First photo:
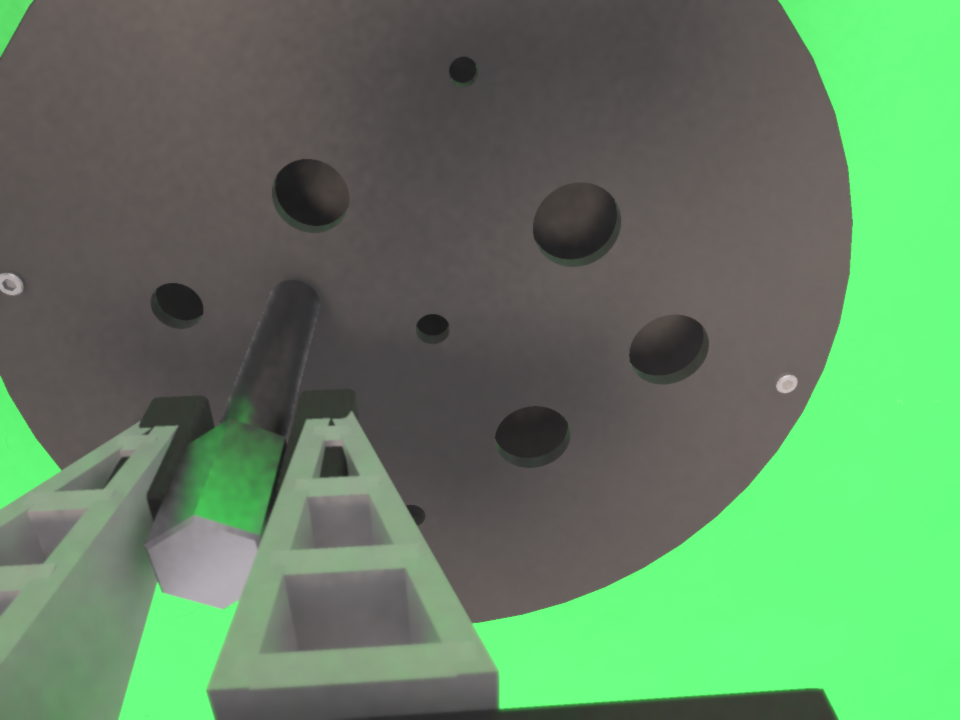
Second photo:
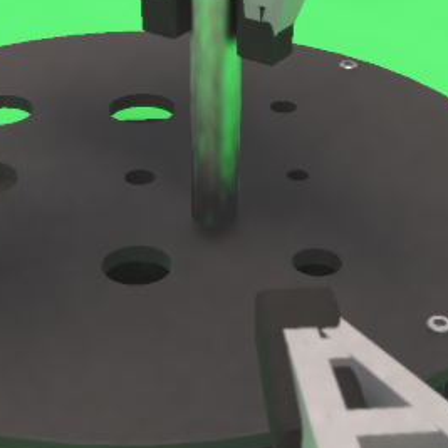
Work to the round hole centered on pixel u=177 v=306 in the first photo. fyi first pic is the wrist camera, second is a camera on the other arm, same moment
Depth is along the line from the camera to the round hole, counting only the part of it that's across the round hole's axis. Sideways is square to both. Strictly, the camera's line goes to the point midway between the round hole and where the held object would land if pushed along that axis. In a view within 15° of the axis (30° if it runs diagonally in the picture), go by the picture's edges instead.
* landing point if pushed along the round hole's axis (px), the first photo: (297, 294)
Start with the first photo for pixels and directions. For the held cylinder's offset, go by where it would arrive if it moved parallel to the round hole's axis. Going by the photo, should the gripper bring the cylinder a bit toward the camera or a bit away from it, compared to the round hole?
A bit away from the camera, 13 mm.
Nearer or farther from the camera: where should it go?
farther
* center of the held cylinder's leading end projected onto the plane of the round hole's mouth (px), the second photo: (214, 229)
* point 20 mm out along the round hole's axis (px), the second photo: (323, 171)
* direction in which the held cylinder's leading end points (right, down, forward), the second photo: [-0.01, 0.83, 0.55]
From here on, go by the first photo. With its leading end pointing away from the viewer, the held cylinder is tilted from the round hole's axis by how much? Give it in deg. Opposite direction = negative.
0.0
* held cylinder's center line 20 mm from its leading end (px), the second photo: (215, 124)
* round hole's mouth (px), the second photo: (316, 262)
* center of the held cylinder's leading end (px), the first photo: (294, 302)
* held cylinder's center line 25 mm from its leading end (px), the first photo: (271, 372)
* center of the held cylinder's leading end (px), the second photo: (214, 214)
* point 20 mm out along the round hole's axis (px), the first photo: (144, 359)
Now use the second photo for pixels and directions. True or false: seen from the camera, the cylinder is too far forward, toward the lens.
False
